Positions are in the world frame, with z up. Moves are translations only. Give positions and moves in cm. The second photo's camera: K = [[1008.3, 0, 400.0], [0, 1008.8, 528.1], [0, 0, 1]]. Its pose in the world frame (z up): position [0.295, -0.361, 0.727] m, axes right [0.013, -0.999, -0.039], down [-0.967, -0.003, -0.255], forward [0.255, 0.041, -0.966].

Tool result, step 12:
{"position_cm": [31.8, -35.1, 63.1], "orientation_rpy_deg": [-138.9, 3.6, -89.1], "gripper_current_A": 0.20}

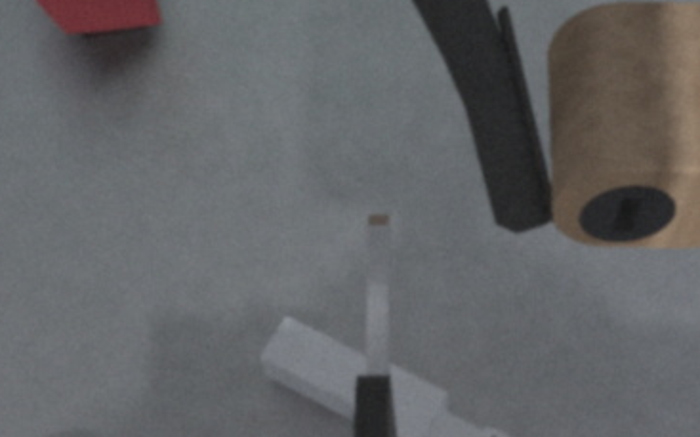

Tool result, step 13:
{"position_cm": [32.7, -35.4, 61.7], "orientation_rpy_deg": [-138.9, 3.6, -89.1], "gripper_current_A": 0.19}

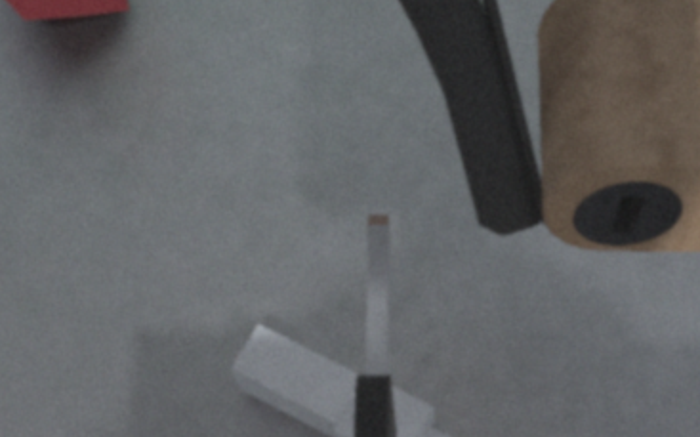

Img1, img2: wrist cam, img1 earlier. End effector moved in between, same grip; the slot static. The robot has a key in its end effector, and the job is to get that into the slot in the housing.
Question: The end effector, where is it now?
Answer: [32.7, -35.4, 61.7]
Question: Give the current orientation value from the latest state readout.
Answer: [-138.9, 3.6, -89.1]
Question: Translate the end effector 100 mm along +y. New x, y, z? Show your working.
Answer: Now at [32.7, -35.4, 61.7]
Move by [0.0, 10.0, 0.0]
x: 32.7 + 0.0 = 32.7
y: -35.4 + 10.0 = -25.4
z: 61.7 + 0.0 = 61.7
Final answer: [32.7, -25.4, 61.7]
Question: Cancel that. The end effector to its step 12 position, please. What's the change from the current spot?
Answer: [-0.9, 0.3, 1.4]
